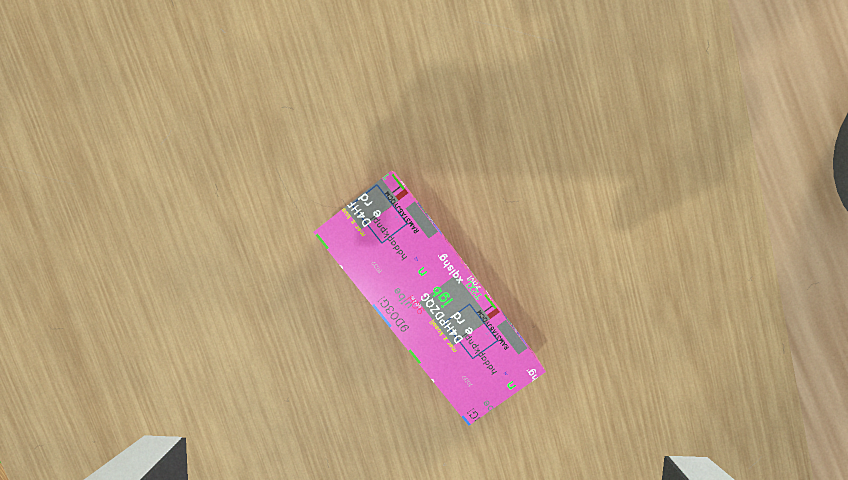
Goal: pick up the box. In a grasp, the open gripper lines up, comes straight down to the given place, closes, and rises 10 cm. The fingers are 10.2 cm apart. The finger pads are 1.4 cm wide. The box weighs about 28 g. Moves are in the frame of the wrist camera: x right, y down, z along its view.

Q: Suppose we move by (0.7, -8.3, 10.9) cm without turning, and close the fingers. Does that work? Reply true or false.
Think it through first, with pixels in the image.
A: Open fingertips: (331, 170) and (543, 176)
Their height above the table: 0.6 cm
Way in: clear.
The fingers overlap it by 1.4 cm from their tips.
They only catch its edge, so the first finger pushes it aside.
Answer: false

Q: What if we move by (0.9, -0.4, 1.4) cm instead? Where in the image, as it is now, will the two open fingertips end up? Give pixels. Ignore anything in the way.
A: (255, 422) and (665, 438)

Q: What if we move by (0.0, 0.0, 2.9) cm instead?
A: (245, 411) and (601, 425)
